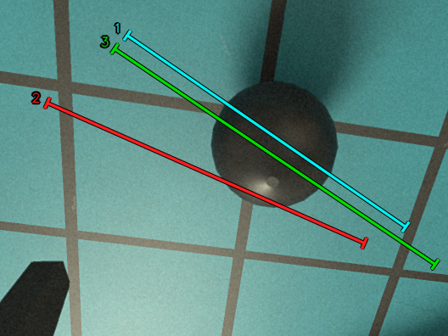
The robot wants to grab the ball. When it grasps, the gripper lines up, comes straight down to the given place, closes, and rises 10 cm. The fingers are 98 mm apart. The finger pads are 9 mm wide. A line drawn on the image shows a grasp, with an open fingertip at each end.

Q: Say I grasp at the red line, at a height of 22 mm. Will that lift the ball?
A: No.
